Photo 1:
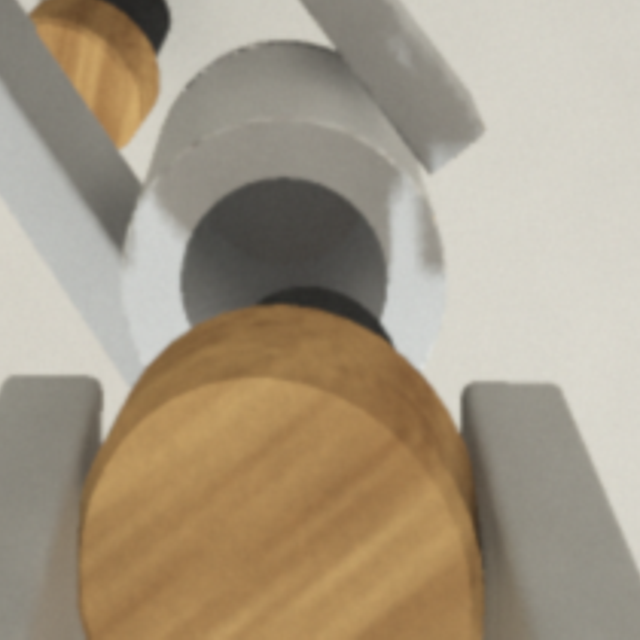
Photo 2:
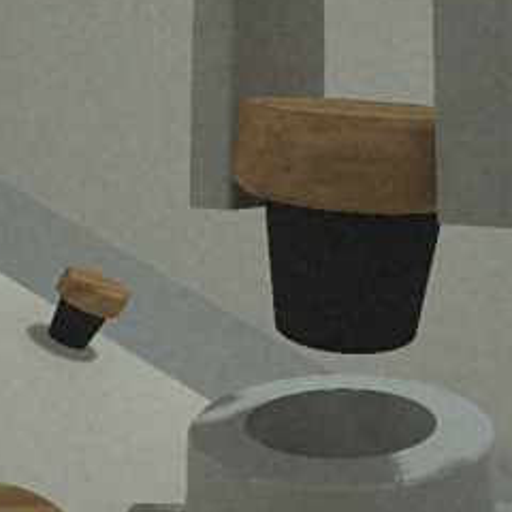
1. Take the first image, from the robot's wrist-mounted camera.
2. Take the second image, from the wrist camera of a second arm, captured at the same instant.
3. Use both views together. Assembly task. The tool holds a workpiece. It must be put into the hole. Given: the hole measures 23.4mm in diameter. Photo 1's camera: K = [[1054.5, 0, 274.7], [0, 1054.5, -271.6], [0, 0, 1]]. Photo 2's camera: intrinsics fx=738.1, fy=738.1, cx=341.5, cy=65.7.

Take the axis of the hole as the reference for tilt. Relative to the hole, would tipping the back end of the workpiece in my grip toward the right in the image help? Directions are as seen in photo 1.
Yes

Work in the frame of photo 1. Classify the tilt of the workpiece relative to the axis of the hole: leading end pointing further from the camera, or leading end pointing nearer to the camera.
Further

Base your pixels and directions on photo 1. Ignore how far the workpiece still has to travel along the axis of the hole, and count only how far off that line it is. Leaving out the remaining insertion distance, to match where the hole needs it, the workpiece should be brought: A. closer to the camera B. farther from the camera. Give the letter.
A

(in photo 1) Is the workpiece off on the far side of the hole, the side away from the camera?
Yes
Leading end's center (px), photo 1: (312, 380)
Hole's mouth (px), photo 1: (283, 281)
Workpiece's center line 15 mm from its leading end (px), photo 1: (294, 470)
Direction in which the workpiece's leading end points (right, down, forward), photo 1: [0.15, 0.07, 0.99]
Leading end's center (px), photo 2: (345, 325)
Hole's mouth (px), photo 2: (340, 419)
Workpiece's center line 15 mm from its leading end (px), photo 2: (353, 212)
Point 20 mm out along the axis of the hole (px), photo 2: (339, 252)
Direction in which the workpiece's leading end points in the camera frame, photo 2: [-0.07, 1.00, 0.02]
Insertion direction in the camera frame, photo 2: [0.01, 0.99, -0.11]
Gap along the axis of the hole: 9.8 mm
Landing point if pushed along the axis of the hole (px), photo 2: (346, 403)
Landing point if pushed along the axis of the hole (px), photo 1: (310, 327)

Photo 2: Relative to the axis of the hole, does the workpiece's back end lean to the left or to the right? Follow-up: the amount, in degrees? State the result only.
Right, 4 degrees
